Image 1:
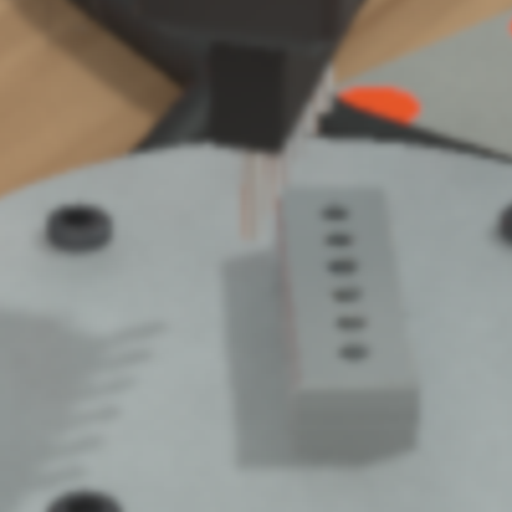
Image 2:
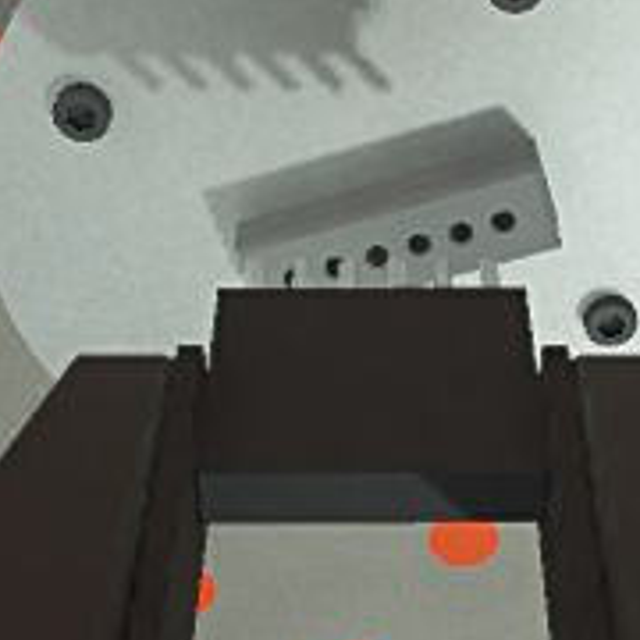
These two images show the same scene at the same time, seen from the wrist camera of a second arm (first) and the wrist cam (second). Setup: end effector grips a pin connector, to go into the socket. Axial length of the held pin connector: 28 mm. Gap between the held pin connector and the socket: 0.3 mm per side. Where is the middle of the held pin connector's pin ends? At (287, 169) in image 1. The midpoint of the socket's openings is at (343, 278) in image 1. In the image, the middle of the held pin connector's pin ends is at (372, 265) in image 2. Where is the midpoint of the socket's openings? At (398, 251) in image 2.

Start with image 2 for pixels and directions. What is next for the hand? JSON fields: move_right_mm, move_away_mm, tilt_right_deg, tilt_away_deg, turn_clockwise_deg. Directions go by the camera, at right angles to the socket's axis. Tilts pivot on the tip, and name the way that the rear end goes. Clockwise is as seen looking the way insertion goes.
{"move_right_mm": 2.0, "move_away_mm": 3.5, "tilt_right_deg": 0, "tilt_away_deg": 0, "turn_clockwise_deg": -18}
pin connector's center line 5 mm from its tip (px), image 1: (289, 95)
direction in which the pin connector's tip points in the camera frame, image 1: [-0.01, 0.75, 0.66]
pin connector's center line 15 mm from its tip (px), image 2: (372, 377)
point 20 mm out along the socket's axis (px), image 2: (398, 393)
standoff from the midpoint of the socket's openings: 8.3 mm
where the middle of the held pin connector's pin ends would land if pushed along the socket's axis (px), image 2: (373, 212)
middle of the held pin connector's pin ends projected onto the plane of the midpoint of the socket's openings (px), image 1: (283, 286)
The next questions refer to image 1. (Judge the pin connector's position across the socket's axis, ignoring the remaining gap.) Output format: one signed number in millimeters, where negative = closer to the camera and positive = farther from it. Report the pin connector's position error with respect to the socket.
-1.1
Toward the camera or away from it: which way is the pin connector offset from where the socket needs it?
Toward
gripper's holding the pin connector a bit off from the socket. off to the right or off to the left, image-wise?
to the left
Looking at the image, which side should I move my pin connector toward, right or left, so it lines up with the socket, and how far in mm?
Right, 3.9 mm
